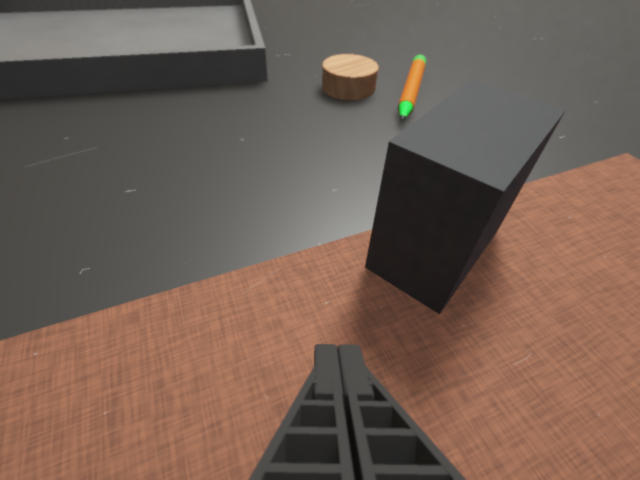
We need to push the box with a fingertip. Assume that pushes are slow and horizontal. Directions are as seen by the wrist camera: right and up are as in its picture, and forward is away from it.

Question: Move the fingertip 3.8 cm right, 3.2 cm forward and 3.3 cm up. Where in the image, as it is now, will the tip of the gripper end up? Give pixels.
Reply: (410, 268)

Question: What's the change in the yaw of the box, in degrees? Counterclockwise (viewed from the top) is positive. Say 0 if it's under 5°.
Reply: 0
